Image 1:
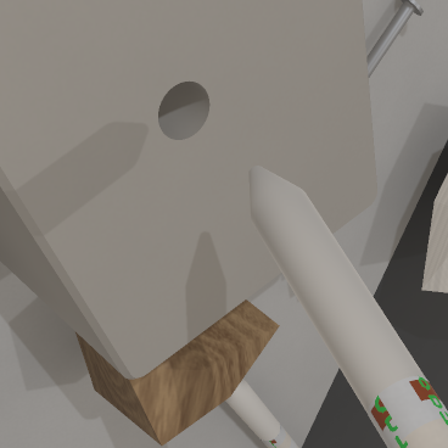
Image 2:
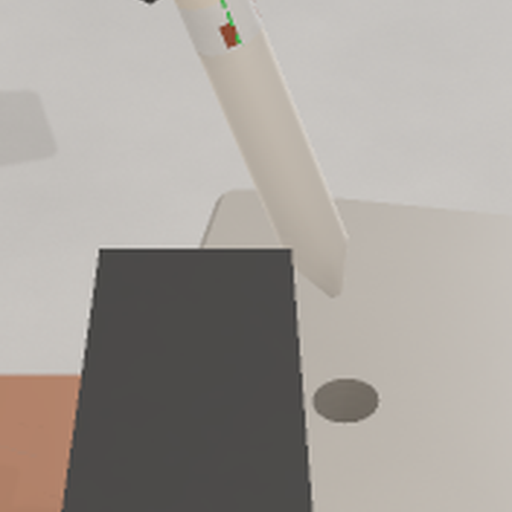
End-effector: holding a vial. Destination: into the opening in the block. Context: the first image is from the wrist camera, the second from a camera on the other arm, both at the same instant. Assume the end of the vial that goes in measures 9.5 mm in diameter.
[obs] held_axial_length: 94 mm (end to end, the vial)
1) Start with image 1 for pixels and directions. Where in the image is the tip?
[256, 171]

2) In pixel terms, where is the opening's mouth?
[184, 111]

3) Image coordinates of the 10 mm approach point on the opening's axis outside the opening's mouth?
[224, 141]

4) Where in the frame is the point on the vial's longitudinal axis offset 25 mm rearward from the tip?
[328, 287]

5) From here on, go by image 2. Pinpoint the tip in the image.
[335, 291]

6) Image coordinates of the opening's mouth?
[345, 400]

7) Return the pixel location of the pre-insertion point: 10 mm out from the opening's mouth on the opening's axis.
[344, 351]

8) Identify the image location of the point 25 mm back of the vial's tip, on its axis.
[279, 158]

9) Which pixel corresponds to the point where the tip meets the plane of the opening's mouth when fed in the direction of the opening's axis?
[337, 392]

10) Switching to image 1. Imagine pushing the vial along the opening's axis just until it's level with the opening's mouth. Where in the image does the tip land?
[174, 108]

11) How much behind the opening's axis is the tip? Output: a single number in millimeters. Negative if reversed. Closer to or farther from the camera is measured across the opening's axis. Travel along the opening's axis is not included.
-2.1

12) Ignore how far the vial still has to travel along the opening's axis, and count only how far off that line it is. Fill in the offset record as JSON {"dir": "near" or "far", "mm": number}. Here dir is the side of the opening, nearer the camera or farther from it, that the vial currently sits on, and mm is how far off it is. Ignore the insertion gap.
{"dir": "near", "mm": 2.1}

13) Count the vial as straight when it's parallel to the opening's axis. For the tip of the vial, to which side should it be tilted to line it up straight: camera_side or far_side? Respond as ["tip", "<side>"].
["tip", "camera_side"]

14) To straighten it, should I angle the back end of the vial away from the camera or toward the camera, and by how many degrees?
Away from the camera, 6 degrees

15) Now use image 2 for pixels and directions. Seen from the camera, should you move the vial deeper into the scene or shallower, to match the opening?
Shallower

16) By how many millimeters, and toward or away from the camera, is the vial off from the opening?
1.8 mm away from the camera.
